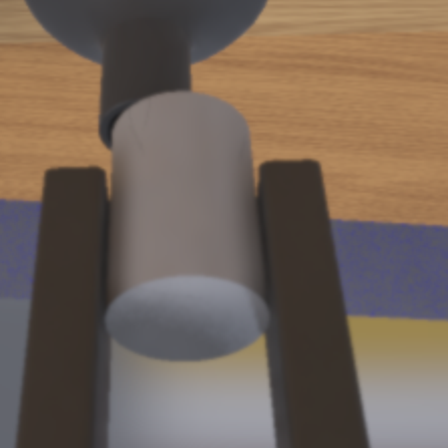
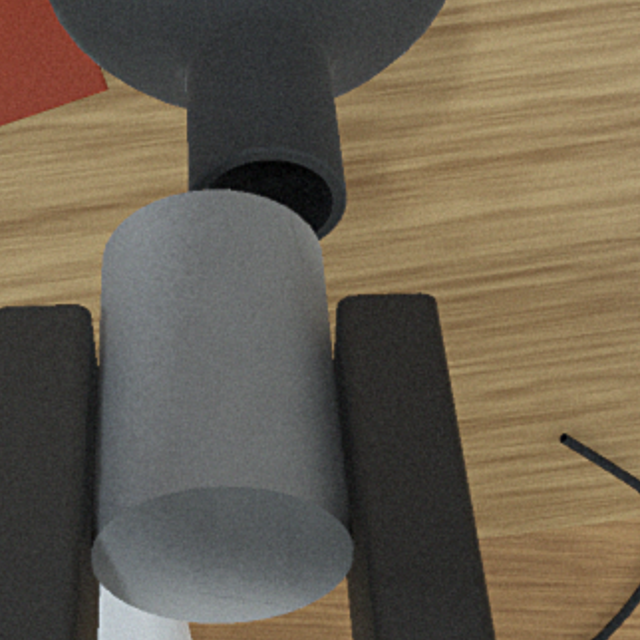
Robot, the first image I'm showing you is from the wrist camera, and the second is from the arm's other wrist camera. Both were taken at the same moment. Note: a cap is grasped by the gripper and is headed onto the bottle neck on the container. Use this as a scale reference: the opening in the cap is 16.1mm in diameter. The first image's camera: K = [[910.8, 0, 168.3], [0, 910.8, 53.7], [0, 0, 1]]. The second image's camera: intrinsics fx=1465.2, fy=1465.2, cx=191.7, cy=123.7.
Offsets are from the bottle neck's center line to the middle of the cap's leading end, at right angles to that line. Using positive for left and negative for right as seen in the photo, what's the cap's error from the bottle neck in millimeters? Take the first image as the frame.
-5.4 mm

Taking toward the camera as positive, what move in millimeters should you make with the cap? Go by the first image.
-3.4 mm

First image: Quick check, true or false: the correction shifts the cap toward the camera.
False

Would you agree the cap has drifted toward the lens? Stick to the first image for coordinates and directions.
Yes
